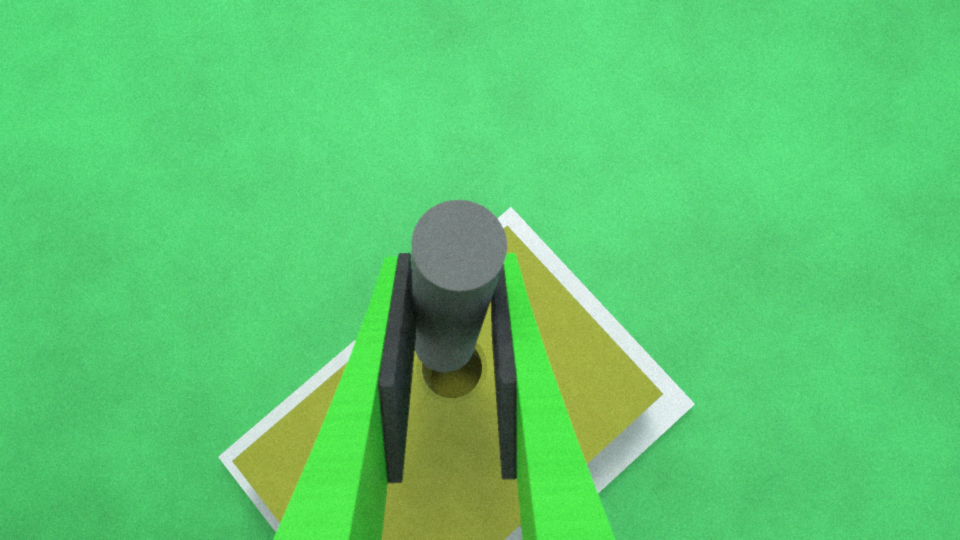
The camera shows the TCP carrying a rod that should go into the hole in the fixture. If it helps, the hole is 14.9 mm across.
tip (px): [444, 342]
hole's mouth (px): [451, 367]
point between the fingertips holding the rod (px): [452, 293]
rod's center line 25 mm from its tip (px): [448, 315]
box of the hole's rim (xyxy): [421, 337, 481, 397]
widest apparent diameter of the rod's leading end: 61 px
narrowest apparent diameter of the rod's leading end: 59 px
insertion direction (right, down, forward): [0.04, 0.23, 0.97]
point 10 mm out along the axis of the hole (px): [448, 362]
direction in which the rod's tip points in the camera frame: [-0.07, 0.29, 0.95]
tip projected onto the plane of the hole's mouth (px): [451, 353]

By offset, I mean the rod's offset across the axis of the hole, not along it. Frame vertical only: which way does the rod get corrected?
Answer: Toward the bottom

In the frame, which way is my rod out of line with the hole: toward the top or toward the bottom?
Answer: top

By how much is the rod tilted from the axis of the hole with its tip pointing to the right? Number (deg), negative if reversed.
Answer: -7

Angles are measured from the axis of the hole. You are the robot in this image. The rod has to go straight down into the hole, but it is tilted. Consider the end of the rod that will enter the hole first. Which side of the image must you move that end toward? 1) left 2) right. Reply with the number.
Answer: 2

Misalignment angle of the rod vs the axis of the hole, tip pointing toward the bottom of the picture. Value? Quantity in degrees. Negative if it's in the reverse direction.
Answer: 4
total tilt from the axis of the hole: 8°
